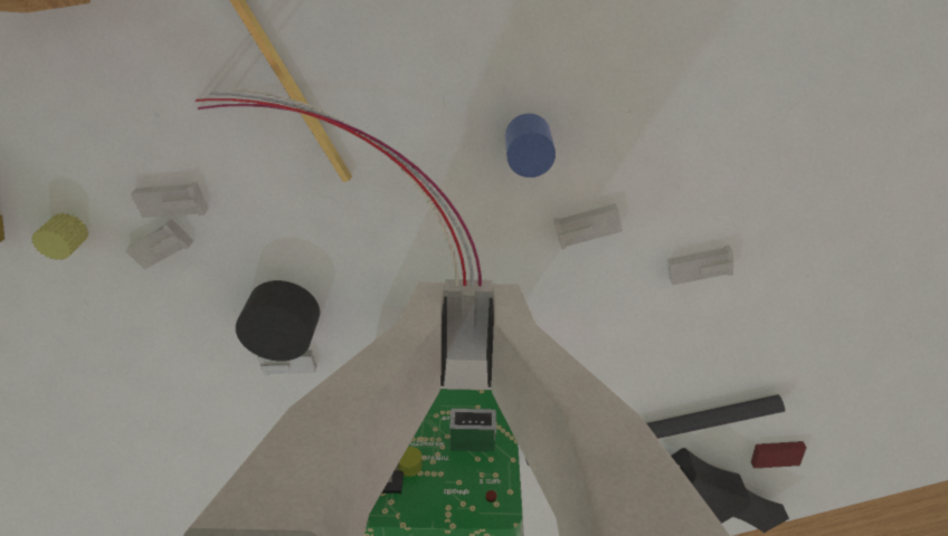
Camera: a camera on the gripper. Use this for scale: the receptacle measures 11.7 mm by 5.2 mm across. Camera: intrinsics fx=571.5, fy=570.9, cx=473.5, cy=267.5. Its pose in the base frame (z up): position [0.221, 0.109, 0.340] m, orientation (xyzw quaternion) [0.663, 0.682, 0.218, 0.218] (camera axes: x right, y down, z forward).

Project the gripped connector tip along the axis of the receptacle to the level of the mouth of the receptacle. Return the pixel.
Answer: (465, 417)
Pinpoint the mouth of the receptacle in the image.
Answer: (473, 418)
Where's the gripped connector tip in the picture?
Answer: (466, 355)
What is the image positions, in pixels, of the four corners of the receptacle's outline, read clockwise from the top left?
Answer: (454, 411), (491, 412), (491, 425), (454, 425)
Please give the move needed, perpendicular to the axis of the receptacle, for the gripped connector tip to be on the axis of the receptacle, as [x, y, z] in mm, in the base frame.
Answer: [0.0, 2.5, 0.6]
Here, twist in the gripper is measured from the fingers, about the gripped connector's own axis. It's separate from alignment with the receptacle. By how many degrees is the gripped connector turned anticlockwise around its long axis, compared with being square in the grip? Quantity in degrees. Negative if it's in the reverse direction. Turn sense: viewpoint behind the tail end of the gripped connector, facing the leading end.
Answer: 0
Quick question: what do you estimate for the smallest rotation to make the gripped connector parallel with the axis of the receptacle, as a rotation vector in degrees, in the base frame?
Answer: [0, 0, 0]
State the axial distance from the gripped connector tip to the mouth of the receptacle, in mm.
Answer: 27.2 mm
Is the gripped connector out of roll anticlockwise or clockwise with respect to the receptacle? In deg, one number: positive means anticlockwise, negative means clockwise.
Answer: 0
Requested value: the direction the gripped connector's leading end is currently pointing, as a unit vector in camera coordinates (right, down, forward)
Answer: [-0.03, 0.81, 0.59]
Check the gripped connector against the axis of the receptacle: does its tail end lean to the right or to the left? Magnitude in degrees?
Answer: 0°
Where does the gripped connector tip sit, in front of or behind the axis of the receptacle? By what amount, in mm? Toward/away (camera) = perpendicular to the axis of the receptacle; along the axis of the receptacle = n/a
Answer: Behind, 0.6 mm
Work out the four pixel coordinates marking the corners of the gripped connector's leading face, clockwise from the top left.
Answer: (448, 349), (485, 350), (485, 361), (447, 360)
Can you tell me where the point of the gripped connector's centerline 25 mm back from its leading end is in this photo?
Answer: (468, 287)
